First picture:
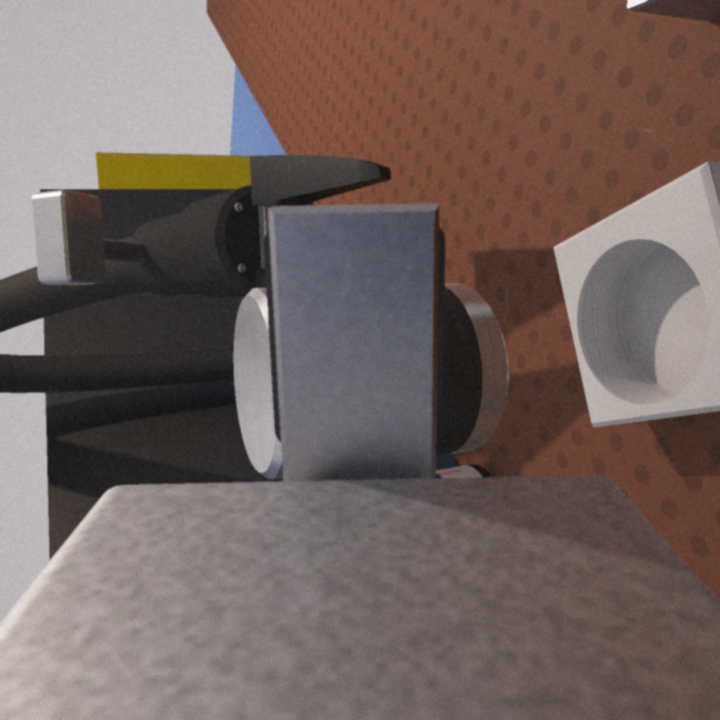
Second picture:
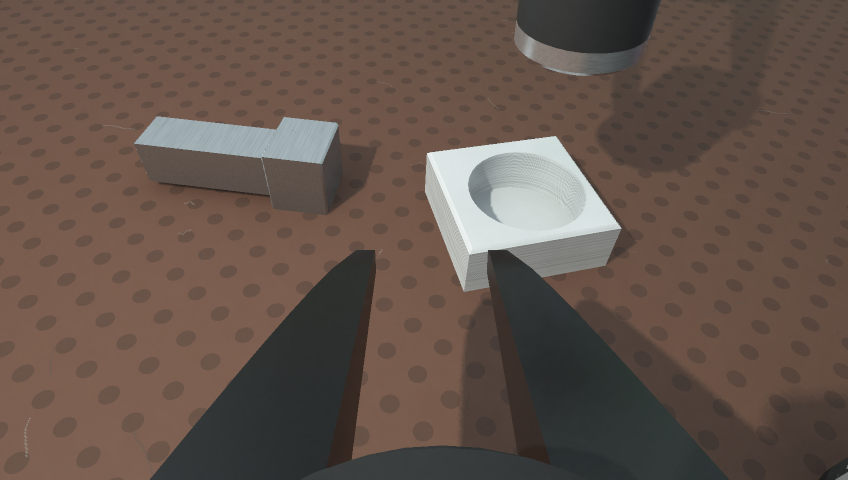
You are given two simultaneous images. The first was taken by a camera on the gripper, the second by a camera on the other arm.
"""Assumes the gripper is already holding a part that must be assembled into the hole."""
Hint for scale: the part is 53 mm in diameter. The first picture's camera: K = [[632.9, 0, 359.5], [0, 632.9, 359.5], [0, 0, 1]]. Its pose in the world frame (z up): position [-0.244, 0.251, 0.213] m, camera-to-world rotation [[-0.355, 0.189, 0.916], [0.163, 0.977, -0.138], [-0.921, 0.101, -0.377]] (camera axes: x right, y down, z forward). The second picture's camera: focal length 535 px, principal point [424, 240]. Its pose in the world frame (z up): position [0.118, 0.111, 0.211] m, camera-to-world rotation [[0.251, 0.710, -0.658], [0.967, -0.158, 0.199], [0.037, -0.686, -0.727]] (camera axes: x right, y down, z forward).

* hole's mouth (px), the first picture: [634, 323]
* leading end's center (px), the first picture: [462, 366]
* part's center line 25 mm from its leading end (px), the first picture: [391, 372]
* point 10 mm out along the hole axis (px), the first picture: [614, 325]
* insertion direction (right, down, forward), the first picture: [0.92, -0.10, 0.38]
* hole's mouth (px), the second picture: [526, 188]
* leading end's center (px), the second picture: [577, 46]
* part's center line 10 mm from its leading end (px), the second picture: [582, 22]
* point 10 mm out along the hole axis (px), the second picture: [530, 173]
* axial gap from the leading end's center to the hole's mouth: 76 mm
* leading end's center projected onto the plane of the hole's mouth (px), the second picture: [541, 185]
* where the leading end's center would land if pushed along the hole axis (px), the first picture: [642, 344]
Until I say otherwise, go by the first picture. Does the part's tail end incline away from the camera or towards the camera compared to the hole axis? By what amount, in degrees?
1 deg towards
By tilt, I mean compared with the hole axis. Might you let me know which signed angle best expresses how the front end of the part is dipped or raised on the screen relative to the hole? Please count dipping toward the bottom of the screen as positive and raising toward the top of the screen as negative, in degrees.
+2°
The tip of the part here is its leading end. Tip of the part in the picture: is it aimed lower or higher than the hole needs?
lower
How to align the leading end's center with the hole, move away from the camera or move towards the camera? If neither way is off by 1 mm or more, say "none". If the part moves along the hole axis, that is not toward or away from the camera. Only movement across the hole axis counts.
away
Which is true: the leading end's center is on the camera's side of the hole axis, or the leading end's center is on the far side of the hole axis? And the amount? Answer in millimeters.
2 mm to the camera's side
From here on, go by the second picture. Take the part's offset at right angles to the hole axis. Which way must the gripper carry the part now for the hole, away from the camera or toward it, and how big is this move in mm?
Toward the camera, 5 mm.
